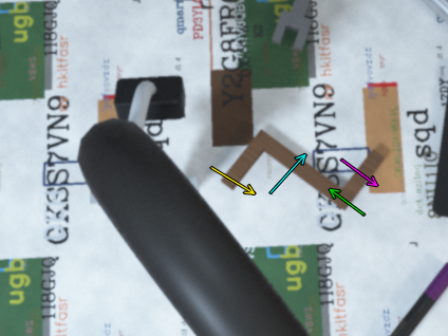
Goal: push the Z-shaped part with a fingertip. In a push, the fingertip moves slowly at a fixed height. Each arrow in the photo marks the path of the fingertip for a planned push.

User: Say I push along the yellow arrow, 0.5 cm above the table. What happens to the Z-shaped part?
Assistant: It slides, and turns counterclockwise by about 15° (seen from above).
